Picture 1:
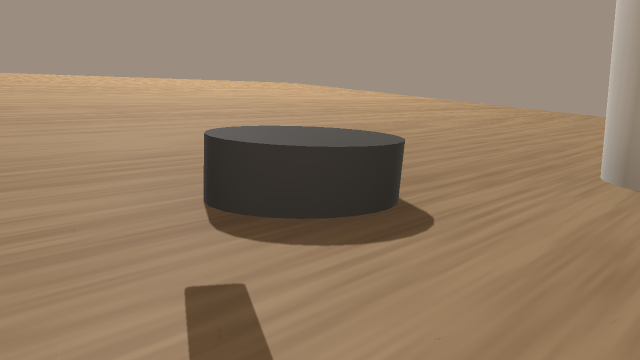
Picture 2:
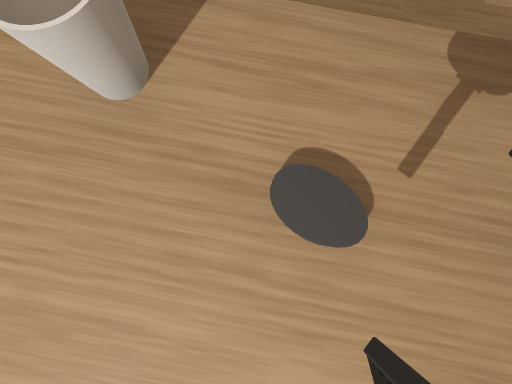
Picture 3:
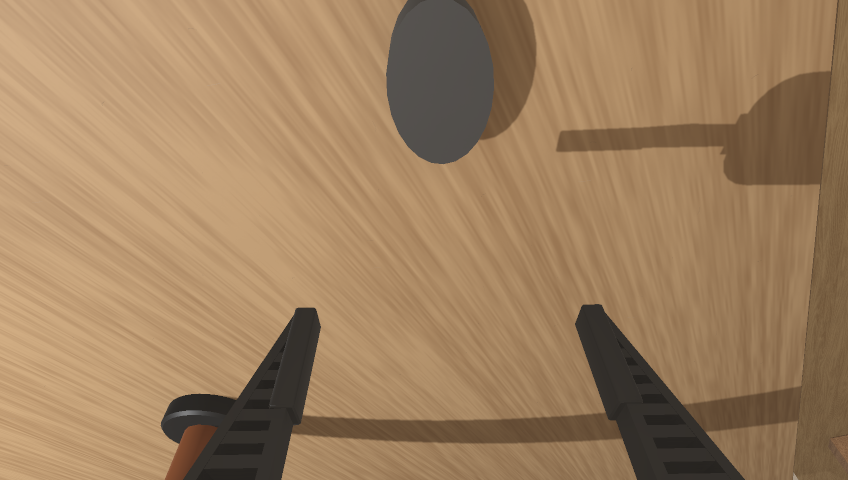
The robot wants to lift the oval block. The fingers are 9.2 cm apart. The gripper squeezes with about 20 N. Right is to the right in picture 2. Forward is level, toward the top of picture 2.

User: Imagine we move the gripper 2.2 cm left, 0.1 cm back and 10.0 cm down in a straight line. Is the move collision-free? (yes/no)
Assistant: yes
